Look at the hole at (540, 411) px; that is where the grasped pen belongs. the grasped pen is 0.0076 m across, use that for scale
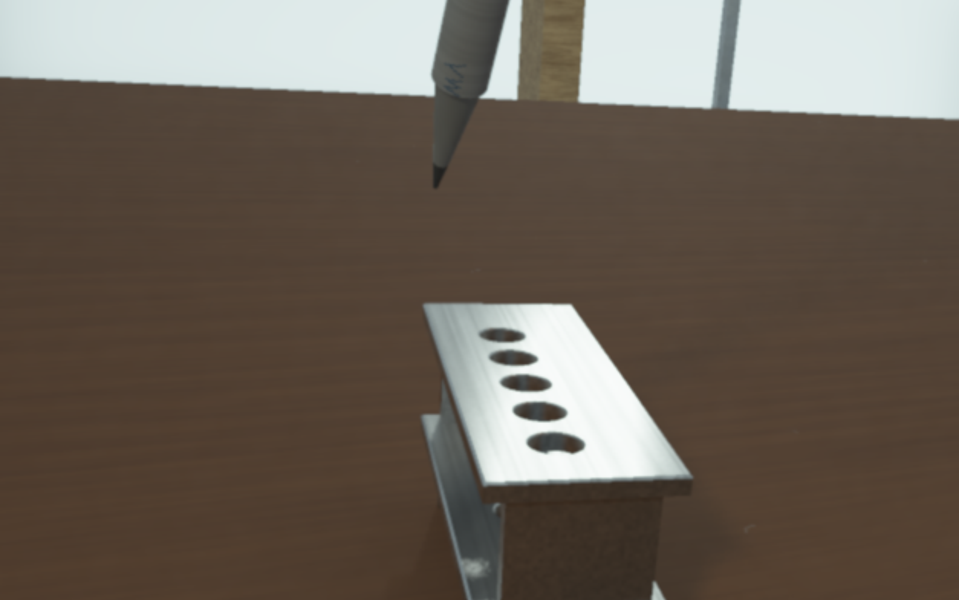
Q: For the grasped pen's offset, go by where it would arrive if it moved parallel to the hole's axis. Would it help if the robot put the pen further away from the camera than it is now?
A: Yes
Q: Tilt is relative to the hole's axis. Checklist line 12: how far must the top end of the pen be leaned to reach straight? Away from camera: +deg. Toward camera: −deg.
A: 26.3°
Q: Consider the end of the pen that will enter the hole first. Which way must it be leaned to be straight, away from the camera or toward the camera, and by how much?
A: Toward the camera, 26.3°
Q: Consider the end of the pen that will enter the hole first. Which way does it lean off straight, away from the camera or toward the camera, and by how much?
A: Away from the camera, 26.3°
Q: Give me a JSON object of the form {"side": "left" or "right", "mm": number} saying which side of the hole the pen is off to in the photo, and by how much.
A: {"side": "left", "mm": 16.9}
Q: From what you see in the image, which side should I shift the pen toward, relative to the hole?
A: The right
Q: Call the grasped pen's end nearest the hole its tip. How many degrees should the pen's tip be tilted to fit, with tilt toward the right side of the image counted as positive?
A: 10.4°
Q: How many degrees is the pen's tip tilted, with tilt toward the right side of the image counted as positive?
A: -10.4°
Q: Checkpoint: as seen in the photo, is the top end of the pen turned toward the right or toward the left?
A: right
